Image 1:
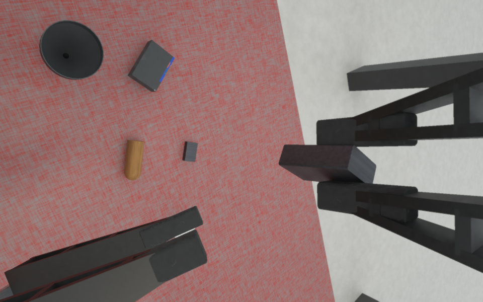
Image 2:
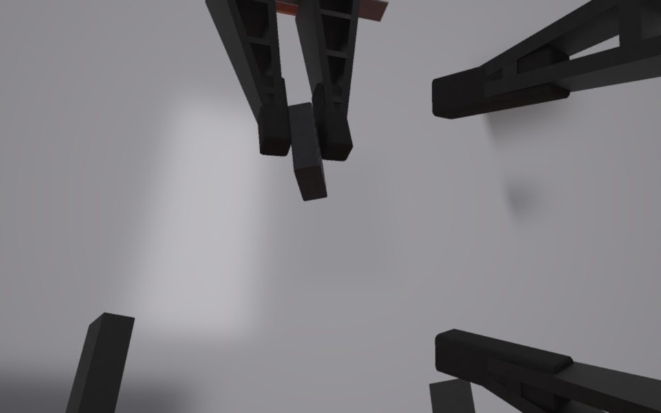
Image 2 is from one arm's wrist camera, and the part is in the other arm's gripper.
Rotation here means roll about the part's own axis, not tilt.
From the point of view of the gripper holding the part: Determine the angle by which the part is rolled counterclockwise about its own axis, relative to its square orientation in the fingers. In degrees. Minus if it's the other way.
-24

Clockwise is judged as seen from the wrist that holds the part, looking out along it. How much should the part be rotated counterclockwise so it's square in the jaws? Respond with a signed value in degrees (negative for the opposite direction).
+24

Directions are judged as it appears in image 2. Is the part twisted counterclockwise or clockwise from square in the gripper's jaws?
counterclockwise

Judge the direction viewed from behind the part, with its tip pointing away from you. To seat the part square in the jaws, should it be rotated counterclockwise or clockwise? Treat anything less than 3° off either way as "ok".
counterclockwise
